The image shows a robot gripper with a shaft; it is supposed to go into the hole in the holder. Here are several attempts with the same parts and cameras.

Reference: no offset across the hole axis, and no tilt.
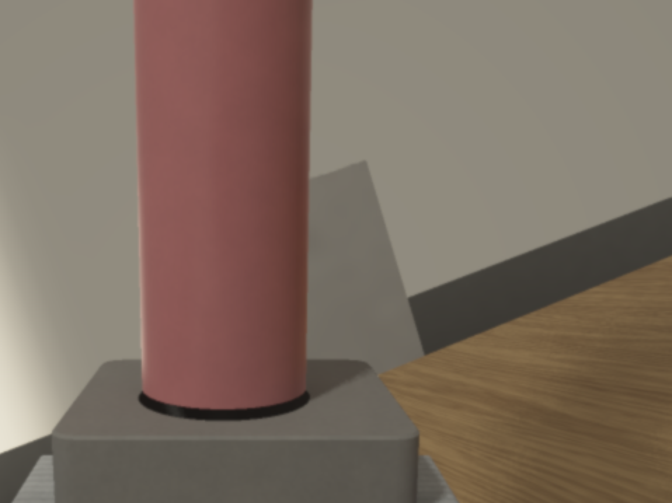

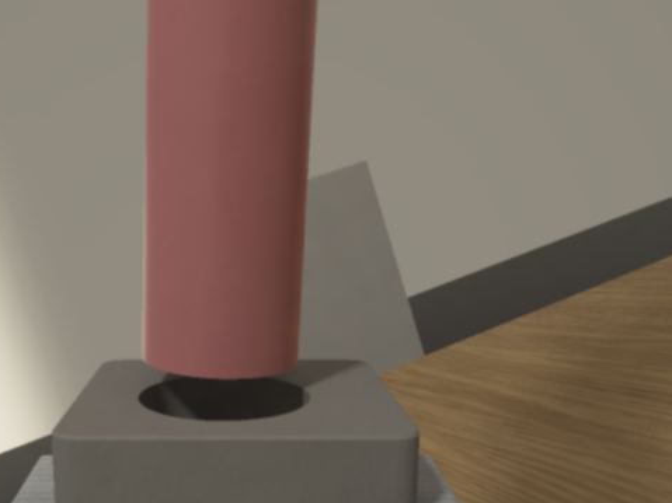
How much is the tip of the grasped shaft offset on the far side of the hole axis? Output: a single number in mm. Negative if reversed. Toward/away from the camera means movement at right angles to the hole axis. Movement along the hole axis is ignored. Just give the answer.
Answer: 5.9
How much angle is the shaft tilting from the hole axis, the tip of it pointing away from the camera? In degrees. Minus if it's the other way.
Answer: 1
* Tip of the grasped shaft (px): (220,357)

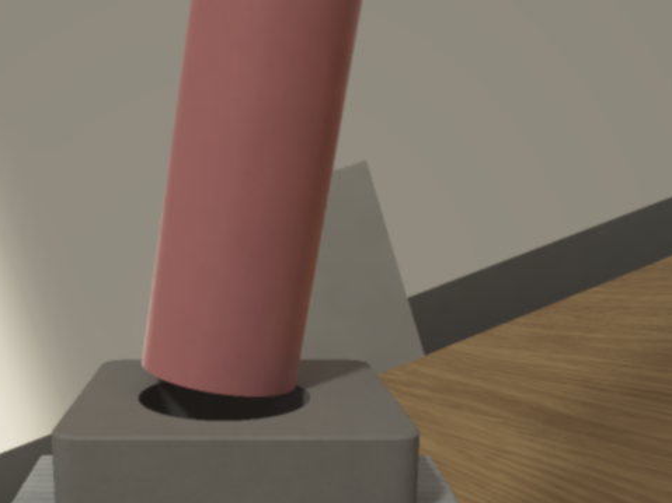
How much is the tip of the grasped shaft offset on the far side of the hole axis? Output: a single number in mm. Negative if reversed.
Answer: 5.7
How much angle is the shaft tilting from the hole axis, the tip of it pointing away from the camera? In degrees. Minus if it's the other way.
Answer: 0
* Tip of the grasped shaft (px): (218,372)

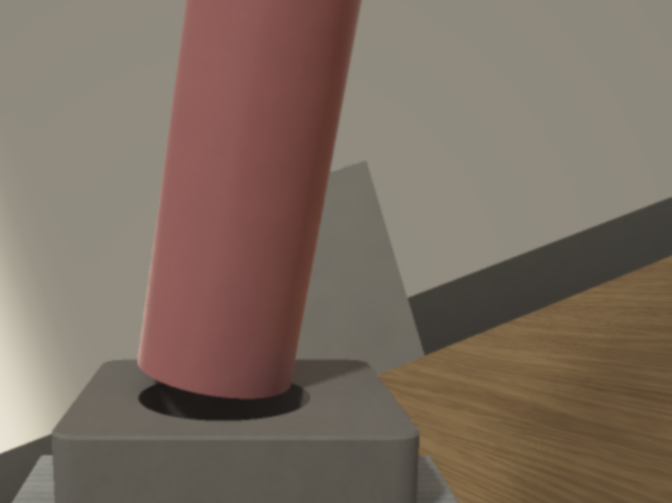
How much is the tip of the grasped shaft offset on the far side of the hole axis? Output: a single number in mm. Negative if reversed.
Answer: 6.1
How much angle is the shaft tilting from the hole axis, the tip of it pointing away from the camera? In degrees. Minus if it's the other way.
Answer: 3
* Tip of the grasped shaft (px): (214,370)

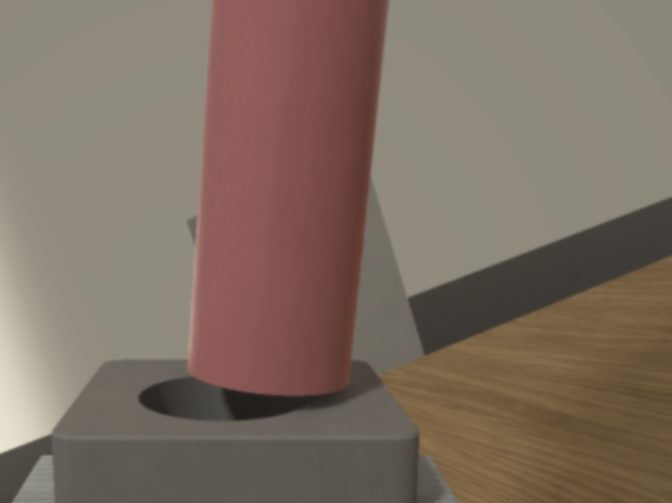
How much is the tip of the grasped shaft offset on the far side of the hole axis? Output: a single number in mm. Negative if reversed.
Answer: 1.5
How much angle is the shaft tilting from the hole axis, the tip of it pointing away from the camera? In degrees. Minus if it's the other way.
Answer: 0
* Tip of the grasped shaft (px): (267,373)

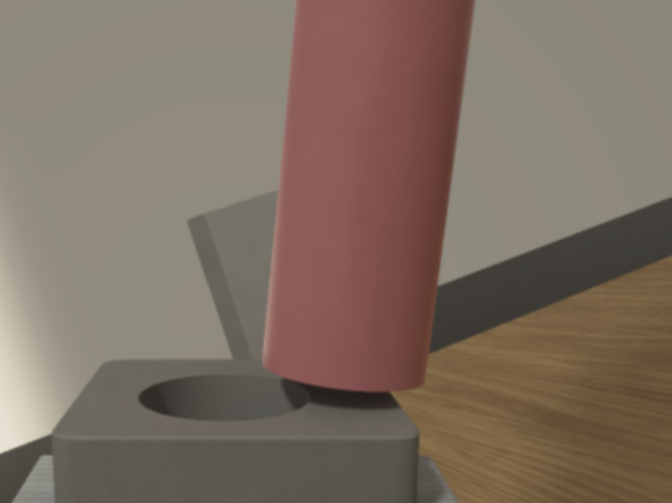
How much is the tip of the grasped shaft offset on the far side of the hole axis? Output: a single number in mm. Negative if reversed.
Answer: 2.4
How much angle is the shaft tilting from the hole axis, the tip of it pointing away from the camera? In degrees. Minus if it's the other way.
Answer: -1
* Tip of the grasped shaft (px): (342,369)

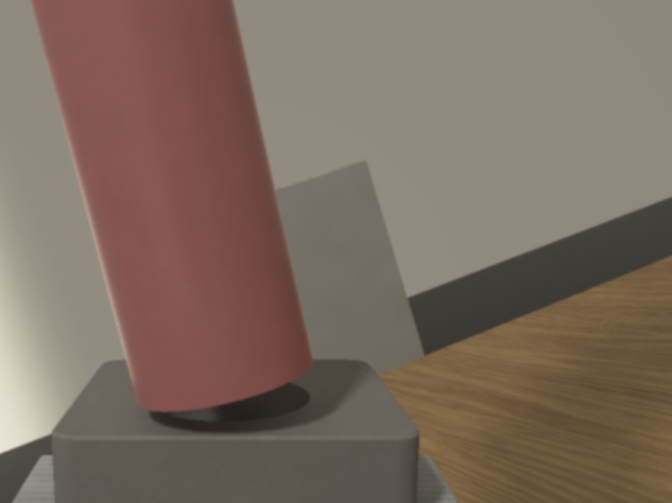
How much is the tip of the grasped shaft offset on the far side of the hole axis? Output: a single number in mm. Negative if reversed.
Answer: -9.2
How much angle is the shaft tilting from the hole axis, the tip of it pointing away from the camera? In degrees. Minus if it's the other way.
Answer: 0
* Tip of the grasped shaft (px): (225,379)

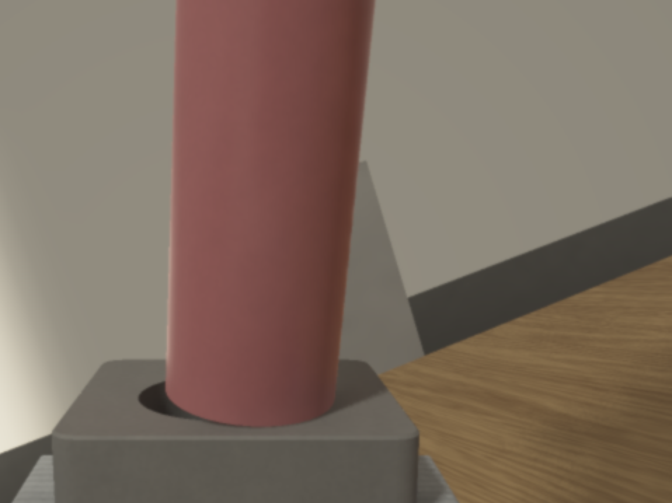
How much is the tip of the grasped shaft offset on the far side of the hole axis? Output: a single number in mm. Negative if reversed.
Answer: -3.6
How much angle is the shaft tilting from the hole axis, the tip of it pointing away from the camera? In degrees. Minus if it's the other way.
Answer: 8
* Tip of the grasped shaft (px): (250,389)
